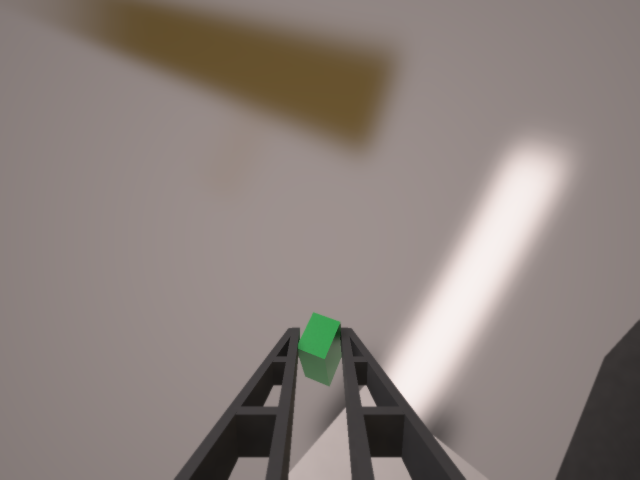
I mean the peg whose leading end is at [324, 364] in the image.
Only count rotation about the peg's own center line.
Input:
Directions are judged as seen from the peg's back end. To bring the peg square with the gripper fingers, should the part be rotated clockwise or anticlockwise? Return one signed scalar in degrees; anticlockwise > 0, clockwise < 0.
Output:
23
